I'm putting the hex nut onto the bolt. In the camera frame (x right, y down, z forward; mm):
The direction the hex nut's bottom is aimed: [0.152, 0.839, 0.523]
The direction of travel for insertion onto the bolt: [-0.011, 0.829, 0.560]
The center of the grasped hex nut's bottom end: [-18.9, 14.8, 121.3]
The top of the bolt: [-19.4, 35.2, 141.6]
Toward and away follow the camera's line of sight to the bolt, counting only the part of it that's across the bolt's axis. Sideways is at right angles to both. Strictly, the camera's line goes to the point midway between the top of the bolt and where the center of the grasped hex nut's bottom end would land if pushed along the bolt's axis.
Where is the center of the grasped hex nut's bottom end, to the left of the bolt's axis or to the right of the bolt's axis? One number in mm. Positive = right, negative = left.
-0.8
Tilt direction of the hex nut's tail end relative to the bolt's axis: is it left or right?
left
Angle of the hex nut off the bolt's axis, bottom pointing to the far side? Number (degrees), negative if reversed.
-4
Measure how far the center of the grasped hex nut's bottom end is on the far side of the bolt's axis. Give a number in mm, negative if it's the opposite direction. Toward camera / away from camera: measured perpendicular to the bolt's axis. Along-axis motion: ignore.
-5.3
